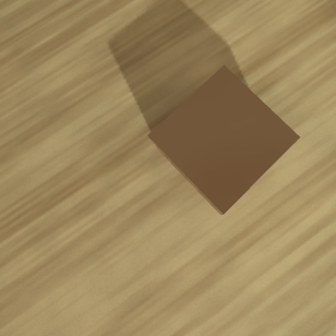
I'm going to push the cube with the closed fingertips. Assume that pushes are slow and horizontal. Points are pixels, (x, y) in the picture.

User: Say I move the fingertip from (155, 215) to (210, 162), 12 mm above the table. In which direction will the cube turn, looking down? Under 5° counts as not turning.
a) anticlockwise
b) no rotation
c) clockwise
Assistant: b
